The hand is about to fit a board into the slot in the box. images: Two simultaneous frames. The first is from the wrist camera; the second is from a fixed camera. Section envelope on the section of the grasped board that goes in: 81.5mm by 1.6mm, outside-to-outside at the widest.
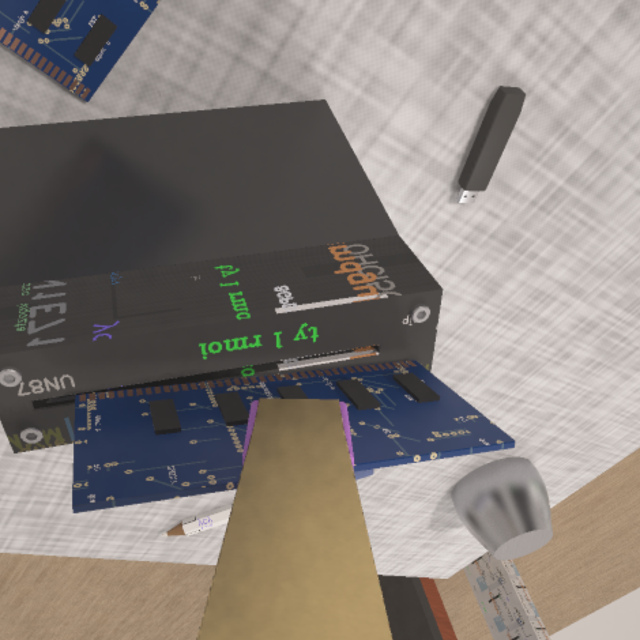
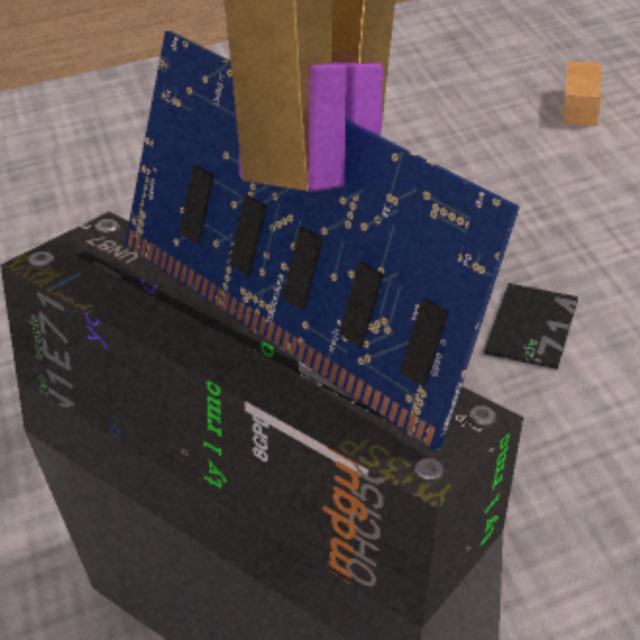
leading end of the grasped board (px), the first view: (257, 379)
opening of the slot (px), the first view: (214, 376)
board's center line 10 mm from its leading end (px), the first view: (267, 395)
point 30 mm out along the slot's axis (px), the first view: (236, 464)
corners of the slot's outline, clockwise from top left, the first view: (36, 401), (374, 346), (374, 354), (39, 409)
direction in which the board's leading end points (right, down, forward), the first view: [-0.29, -0.41, 0.86]
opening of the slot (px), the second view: (230, 330)
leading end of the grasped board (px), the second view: (268, 338)
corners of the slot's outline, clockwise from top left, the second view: (79, 256), (88, 251), (405, 417), (397, 424)
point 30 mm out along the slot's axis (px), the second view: (228, 194)
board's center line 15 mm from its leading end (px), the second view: (285, 266)
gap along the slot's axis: 3.3 mm
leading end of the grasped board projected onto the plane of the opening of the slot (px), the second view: (267, 352)
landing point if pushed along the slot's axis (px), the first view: (254, 370)
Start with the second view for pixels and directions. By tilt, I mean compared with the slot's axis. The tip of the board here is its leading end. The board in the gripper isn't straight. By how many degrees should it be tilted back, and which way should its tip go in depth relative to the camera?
8.9°, tip away from the camera
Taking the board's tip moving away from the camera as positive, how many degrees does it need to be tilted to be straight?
8.9°
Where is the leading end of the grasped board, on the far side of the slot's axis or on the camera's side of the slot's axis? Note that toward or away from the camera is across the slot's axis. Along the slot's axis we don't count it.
camera's side
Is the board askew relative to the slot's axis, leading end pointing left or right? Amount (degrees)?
11.8 deg left
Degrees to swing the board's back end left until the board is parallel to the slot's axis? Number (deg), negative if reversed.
+11.8
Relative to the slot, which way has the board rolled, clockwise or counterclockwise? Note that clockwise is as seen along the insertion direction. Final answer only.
clockwise
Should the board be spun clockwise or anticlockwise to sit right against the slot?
anticlockwise
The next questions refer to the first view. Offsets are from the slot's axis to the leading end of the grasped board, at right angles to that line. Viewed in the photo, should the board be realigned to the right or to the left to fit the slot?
Left
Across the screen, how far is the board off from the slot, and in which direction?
9.5 mm to the right
